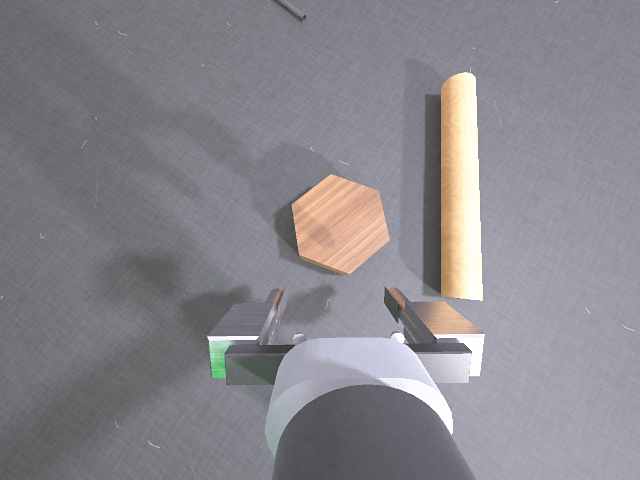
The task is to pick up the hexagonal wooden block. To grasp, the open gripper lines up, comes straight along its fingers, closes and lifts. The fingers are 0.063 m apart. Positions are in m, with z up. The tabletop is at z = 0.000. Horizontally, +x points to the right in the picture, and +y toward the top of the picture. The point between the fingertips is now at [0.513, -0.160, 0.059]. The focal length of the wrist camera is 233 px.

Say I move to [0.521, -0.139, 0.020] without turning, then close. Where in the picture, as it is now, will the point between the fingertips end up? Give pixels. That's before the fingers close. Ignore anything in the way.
[341, 267]

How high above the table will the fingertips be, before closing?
0.020 m

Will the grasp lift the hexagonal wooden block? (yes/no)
no
